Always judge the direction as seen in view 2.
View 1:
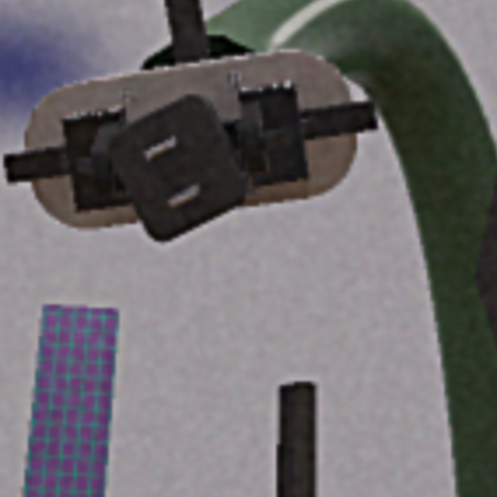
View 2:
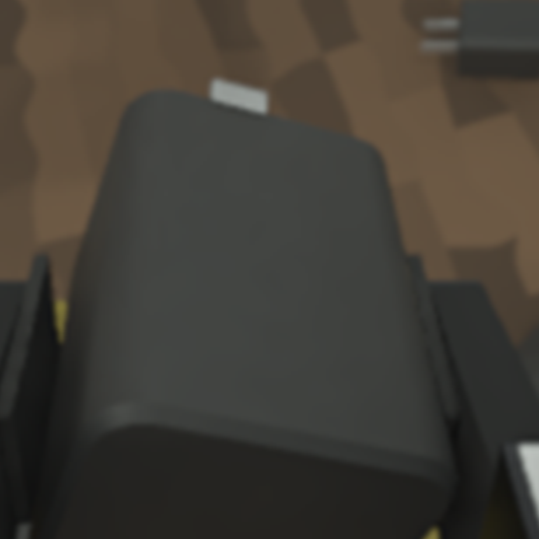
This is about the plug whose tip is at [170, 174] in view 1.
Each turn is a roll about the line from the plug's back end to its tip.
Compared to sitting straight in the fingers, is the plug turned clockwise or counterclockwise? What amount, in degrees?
18° clockwise
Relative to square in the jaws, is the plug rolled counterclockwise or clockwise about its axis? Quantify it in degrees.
18° clockwise
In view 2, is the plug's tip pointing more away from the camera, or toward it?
Away
